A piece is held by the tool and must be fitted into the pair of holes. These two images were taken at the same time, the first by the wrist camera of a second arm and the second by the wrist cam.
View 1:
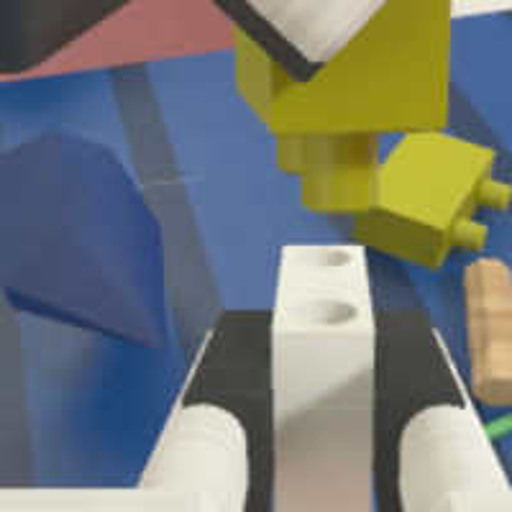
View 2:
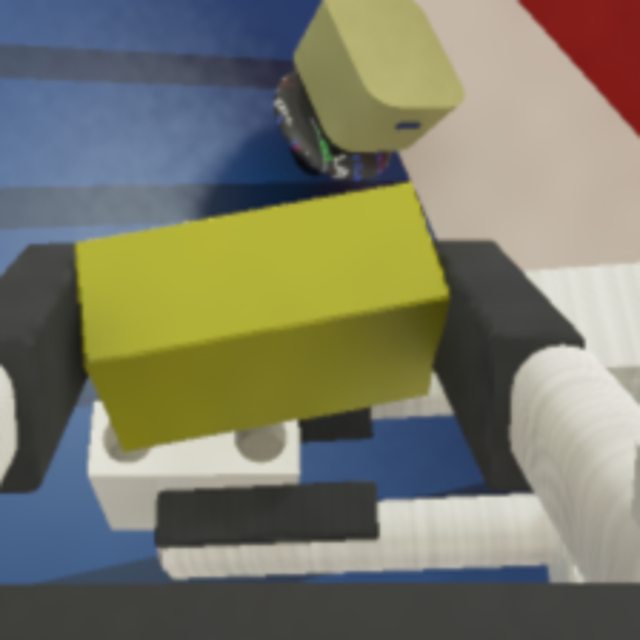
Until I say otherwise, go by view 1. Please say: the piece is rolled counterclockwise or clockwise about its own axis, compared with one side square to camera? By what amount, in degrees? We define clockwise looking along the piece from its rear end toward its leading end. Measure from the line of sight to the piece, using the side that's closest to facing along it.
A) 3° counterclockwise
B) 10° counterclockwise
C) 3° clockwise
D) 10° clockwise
B
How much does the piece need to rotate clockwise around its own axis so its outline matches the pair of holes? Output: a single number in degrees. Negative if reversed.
+10
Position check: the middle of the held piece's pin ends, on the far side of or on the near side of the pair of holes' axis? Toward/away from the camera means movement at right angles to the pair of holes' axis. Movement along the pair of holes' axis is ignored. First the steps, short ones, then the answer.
View 1: leading end at (322, 186), pair of holes at (323, 282)
View 2: leading end at (268, 396), pair of holes at (194, 437)
Let g be the gap along the axis, d the offset away from view 1's camera, and s the offset to the right in view 1
s ≈ -0.1 mm
In view 1 it looks 12.0 mm out along the axis: 0.94 g + 0.35 d = 12.0
In view 2 it looks 12.4 mm across the axis (right is positive): -0.98 d + 0.18 s = 12.4
Solving: g = 17.5 mm, d = -12.7 mm
Answer: Near side
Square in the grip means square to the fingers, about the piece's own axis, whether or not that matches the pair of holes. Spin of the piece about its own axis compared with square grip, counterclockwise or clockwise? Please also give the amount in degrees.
10° counterclockwise
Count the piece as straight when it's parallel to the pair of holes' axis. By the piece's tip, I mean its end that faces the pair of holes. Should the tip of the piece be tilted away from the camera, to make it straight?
Yes
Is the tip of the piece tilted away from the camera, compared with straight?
No
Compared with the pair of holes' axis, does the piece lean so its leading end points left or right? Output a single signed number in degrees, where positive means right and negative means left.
0
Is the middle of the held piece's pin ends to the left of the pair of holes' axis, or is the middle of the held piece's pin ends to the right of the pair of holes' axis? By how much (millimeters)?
0.1 mm left
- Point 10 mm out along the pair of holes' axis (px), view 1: (323, 216)
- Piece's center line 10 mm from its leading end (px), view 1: (322, 106)
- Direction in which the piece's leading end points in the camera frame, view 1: [0.01, 0.96, 0.28]
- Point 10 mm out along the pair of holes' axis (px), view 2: (190, 414)
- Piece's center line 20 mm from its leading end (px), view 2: (262, 338)
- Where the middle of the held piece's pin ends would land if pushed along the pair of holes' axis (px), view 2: (268, 437)
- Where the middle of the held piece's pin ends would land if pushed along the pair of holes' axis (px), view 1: (322, 315)
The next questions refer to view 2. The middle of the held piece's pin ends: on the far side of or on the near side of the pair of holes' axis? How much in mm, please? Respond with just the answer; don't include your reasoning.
1.2 mm to the near side
